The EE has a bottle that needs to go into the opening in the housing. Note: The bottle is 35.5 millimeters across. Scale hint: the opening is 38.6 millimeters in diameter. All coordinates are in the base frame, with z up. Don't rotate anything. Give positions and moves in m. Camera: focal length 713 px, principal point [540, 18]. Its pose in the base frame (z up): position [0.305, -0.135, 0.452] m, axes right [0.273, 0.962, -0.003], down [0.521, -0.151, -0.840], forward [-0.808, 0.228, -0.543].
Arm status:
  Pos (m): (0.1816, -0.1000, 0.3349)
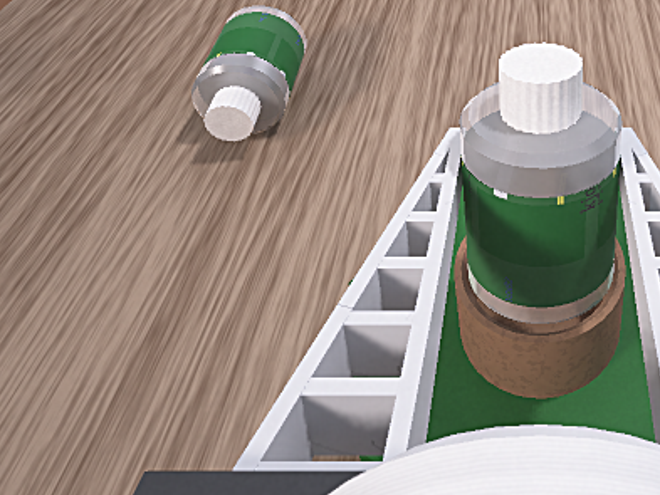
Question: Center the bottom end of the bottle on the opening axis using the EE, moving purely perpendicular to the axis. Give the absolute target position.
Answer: (0.1690, -0.0967, 0.3349)
